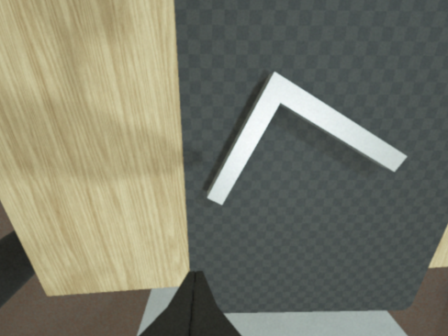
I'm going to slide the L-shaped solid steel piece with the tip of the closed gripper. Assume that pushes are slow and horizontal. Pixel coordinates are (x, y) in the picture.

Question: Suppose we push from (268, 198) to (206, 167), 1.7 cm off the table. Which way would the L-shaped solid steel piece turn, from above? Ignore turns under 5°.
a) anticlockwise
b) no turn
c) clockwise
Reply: c
